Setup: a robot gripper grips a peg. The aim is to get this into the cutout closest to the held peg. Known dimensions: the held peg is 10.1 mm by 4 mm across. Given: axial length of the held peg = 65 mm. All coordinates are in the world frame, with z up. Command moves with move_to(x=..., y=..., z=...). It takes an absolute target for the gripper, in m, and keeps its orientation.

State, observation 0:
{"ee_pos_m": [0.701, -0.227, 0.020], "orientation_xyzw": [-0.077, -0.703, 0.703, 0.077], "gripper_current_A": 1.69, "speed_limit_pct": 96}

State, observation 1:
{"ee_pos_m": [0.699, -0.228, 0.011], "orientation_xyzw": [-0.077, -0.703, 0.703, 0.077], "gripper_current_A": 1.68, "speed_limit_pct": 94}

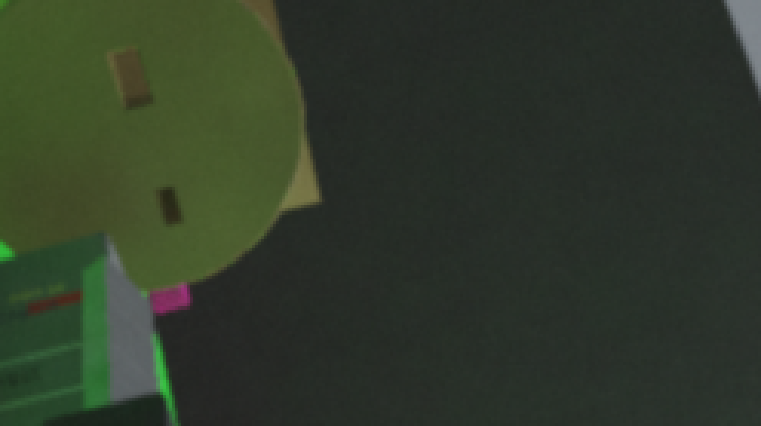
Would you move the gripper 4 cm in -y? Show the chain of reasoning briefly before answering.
Now at [0.699, -0.228, 0.011]
Move by [0.000, -0.040, 0.000]
x: 0.699 + 0.000 = 0.699
y: -0.228 - 0.040 = -0.268
z: 0.011 + 0.000 = 0.011
Answer: move_to(x=0.699, y=-0.268, z=0.011)
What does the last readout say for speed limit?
94%
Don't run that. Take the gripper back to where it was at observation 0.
move_to(x=0.701, y=-0.227, z=0.020)
